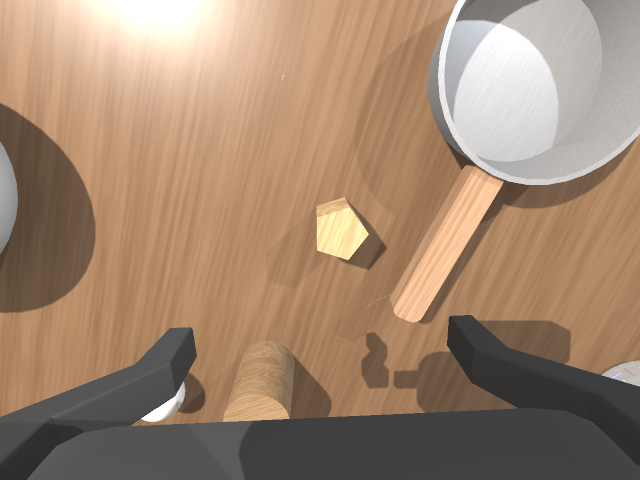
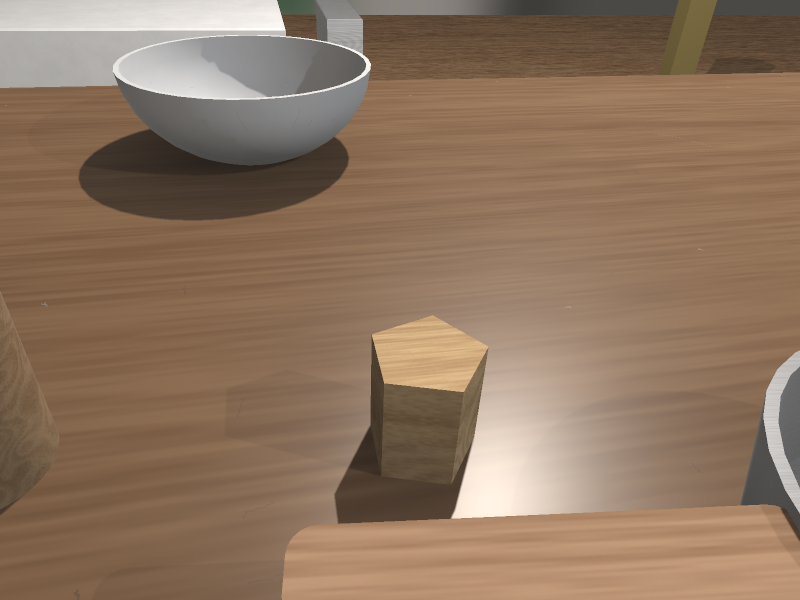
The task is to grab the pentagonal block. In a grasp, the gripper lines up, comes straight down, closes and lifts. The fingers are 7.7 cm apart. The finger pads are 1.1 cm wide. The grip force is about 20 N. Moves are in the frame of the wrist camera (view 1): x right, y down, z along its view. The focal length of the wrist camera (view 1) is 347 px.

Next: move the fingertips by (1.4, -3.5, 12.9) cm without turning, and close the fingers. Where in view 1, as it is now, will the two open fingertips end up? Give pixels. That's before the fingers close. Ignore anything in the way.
(283, 234) and (397, 229)

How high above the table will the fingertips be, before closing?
3.1 cm

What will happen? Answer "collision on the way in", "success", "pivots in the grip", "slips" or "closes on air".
success

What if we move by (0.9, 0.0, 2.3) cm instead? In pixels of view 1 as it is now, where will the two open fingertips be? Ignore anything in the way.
(240, 324) and (448, 315)

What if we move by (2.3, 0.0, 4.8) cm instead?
(285, 310) and (458, 303)

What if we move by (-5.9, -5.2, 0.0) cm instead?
(0, 170) and (254, 160)

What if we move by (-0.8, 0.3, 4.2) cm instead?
(212, 319) and (392, 311)
